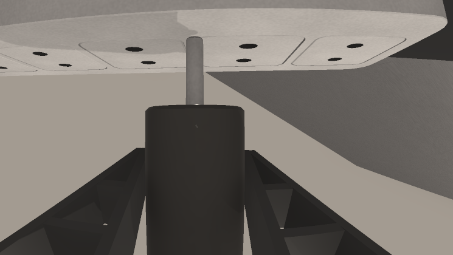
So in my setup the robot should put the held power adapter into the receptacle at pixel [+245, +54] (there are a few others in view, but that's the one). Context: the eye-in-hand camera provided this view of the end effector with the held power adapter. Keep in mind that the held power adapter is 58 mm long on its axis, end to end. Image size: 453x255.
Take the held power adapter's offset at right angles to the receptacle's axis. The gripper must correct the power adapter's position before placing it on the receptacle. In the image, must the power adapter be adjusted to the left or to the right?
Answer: To the right
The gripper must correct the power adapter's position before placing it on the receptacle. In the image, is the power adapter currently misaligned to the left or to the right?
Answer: To the left
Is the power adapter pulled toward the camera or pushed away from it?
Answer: pulled
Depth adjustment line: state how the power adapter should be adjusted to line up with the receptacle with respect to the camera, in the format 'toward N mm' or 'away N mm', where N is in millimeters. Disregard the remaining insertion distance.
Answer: away 14 mm
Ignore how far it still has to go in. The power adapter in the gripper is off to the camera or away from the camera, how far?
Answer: To the camera, 14 mm.
